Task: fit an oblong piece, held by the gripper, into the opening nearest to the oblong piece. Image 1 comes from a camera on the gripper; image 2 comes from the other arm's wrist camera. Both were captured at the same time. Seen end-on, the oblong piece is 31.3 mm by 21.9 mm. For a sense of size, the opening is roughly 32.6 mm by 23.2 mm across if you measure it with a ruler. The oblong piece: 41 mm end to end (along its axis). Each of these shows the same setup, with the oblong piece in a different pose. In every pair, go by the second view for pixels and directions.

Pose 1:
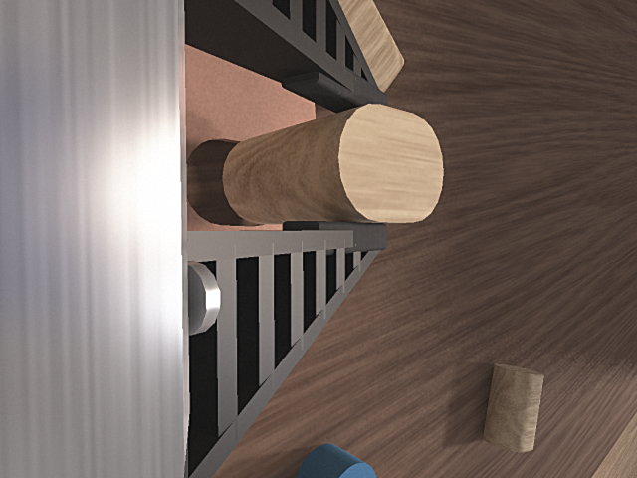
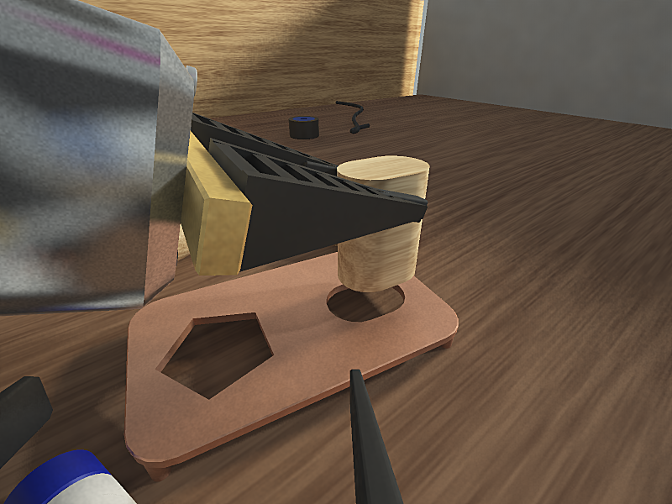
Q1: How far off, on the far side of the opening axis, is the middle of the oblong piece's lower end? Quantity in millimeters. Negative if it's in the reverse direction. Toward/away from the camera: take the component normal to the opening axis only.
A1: 2.5
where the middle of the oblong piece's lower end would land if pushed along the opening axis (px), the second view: [374, 294]

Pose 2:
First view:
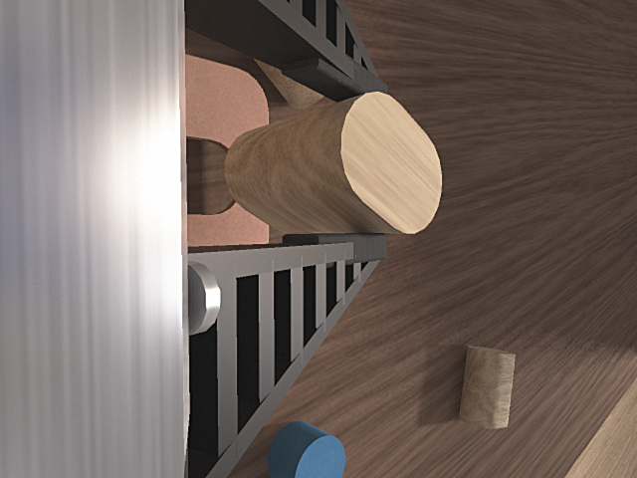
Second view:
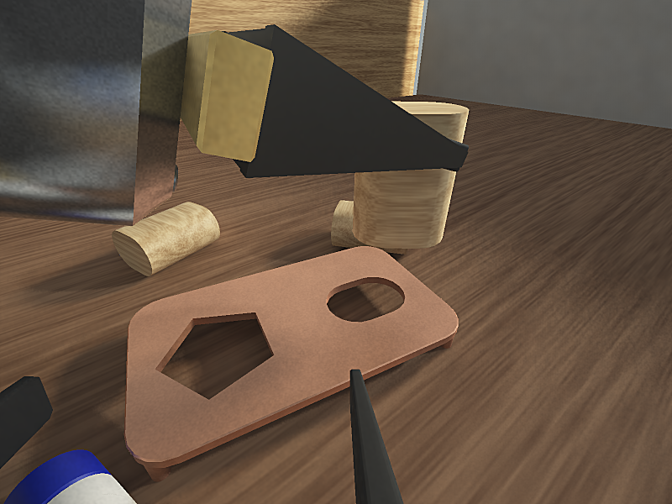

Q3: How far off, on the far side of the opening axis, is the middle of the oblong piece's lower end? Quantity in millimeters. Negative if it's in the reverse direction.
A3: 1.9
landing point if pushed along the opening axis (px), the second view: [389, 296]

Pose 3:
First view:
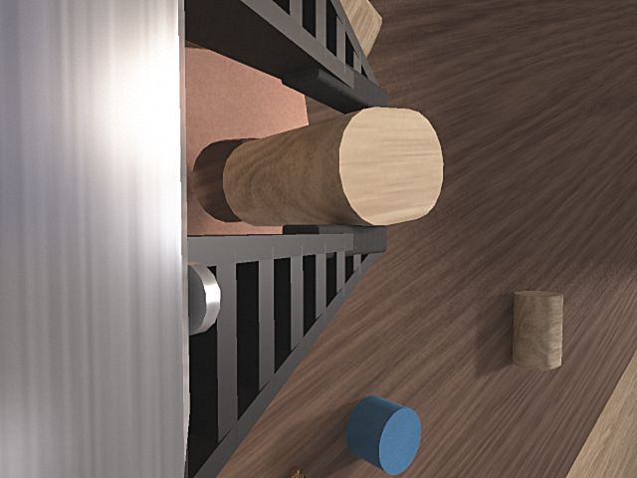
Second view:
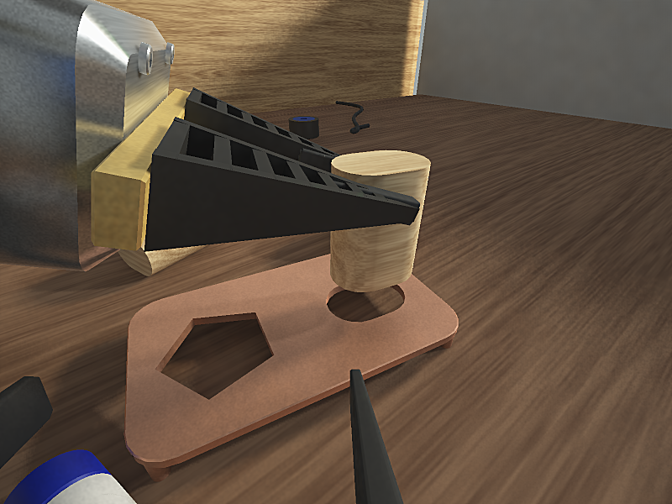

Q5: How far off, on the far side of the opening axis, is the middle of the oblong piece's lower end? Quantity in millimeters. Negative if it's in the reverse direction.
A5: -1.7
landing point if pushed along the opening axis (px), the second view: [368, 300]

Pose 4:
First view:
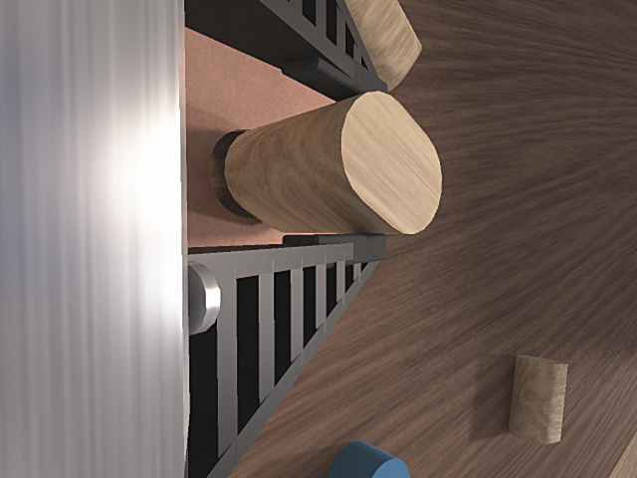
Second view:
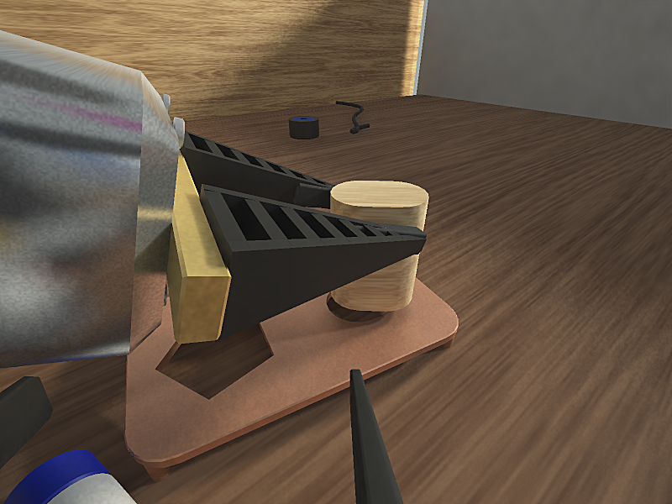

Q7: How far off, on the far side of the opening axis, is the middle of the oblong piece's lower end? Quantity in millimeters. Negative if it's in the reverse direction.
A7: -1.6
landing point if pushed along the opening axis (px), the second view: [370, 300]
